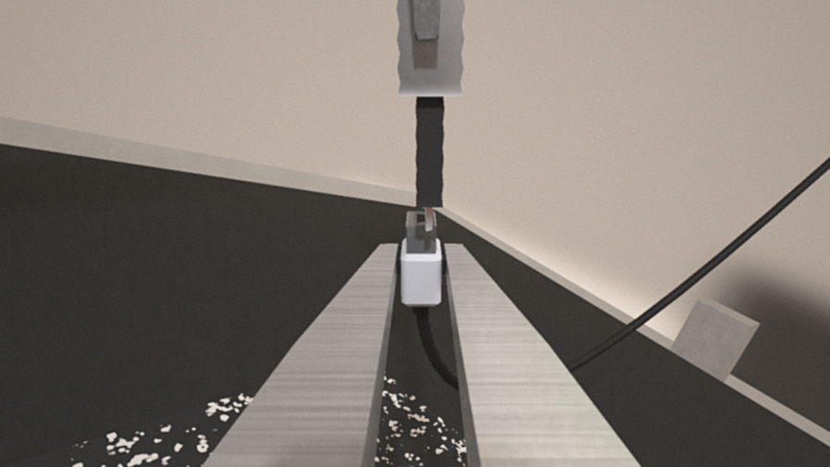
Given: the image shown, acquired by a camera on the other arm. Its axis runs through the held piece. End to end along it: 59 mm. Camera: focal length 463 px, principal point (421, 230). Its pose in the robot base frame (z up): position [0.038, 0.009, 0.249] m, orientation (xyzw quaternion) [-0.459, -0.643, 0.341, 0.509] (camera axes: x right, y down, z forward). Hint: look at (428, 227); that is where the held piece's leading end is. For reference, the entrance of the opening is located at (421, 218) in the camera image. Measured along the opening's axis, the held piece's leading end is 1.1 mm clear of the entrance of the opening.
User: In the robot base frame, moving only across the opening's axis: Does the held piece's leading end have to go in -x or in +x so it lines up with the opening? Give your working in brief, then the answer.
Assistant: Move right ≈ -2.1 mm, along [-0.05, 0.94, 0.34]
Move away from the camera ≈ 11.7 mm, along [-1.00, -0.07, 0.05]
x: -2.1 × -0.05 + 11.7 × -1.0 = -11.6 mm
Answer: -x
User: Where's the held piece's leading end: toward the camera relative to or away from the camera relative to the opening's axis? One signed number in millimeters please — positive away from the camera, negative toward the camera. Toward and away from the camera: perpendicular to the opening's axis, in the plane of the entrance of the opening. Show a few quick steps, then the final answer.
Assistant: Leading end at (428, 227), opening at (421, 218)
Gap along the axis ≈ 1.1 mm
Pushed straight in, it lands at (428, 230)
Its miss has a component of 12.9 px toward the camera
Scale that way ≈ 1.1 px/mm
Offset = 12.9 / 1.1 = 11.7 mm
Answer: -11.7
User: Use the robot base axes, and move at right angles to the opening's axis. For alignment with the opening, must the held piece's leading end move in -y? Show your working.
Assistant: Move right ≈ -2.1 mm, along [-0.05, 0.94, 0.34]
Move away from the camera ≈ 11.7 mm, along [-1.00, -0.07, 0.05]
y: -2.1 × 0.94 + 11.7 × -0.07 = -2.8 mm
Answer: Yes
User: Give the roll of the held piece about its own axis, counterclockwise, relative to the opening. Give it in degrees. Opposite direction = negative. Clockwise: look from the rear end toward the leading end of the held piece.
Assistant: 0
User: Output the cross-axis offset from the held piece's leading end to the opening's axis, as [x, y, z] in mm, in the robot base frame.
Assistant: [-11.6, -2.8, -0.1]
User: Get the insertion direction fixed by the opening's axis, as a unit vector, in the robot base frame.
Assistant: [-0.07, 0.34, -0.94]
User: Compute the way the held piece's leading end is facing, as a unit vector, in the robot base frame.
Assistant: [-0.07, 0.34, -0.94]
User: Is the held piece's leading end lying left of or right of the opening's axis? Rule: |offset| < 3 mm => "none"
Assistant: none
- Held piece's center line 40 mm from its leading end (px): (429, 64)
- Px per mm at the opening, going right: 3.5
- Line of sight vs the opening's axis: 73 deg
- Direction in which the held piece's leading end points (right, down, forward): [0.00, 0.95, 0.31]
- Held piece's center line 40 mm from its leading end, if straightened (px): (429, 64)
